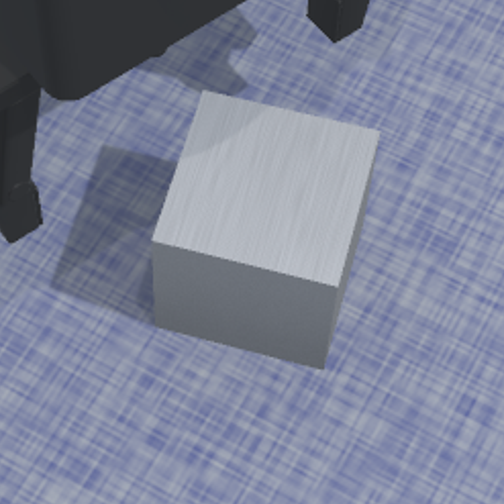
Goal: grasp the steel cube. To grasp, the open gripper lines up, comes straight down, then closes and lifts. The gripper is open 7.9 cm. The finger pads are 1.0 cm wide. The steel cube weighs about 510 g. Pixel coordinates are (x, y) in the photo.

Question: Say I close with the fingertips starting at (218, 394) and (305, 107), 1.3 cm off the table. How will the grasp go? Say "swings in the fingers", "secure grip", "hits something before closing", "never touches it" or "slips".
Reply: secure grip
